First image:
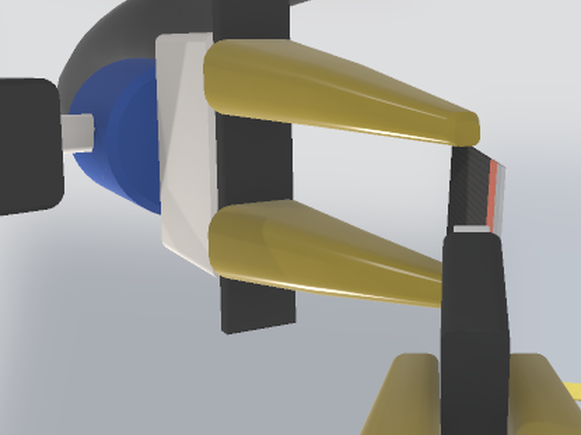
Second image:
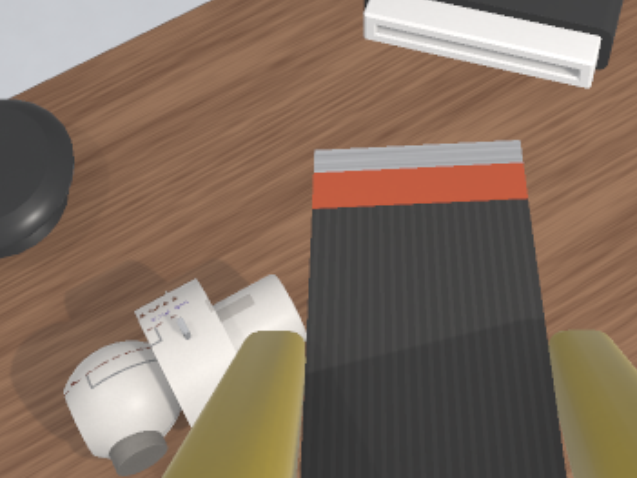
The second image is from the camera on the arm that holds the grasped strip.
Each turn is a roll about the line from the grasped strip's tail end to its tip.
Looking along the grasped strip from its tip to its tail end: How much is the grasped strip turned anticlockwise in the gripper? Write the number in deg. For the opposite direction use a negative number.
-3.8
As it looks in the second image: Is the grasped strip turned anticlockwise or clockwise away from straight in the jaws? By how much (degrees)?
Anticlockwise, 3.8 degrees
